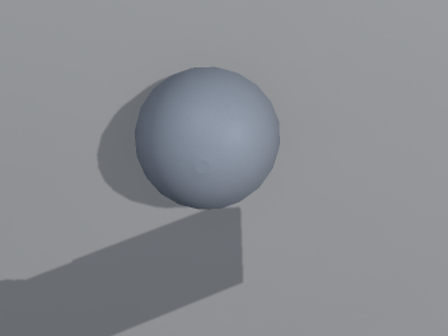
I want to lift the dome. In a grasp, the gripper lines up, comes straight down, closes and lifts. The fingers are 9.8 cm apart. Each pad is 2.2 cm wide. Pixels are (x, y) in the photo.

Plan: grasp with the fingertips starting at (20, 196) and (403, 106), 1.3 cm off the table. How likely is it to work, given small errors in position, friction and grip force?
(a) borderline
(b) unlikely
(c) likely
b
